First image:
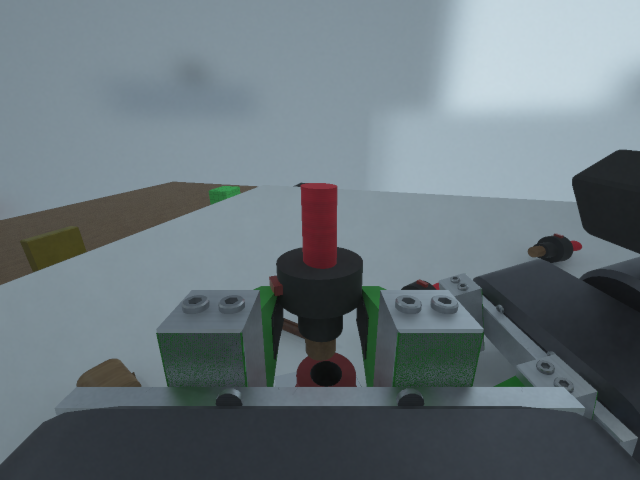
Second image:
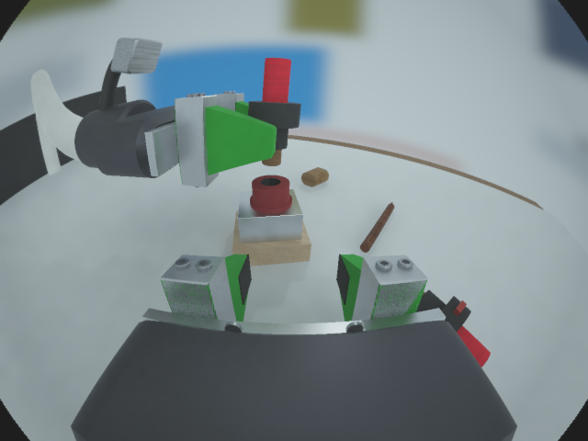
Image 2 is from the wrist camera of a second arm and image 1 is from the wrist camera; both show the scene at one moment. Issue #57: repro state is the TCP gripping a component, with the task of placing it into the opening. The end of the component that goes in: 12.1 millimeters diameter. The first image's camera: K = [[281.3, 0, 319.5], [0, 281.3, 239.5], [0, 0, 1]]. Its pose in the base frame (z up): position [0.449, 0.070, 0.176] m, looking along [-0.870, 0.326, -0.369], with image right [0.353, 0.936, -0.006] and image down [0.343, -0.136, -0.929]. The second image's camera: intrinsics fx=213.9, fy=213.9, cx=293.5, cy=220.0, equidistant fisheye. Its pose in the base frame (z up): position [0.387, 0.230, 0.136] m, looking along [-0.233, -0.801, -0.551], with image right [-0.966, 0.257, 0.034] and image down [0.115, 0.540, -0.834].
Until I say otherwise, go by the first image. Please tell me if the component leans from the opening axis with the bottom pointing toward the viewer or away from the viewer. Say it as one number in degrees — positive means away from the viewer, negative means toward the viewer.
-3
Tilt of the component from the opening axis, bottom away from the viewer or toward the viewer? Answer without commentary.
Toward
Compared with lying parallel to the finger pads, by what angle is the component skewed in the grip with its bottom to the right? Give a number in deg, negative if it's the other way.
+1
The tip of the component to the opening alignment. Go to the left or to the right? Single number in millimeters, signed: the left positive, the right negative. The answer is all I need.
-2.2
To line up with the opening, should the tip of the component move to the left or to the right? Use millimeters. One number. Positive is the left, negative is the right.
-2.2
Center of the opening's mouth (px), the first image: x=326, y=373
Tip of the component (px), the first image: x=320, y=350
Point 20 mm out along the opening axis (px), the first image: x=326, y=334
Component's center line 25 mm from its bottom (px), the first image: x=320, y=295
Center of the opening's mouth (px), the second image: x=270, y=181
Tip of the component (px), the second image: x=271, y=163
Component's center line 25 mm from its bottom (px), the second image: x=273, y=124
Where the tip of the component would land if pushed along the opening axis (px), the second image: x=271, y=180
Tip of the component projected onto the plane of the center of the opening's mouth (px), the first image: x=320, y=372
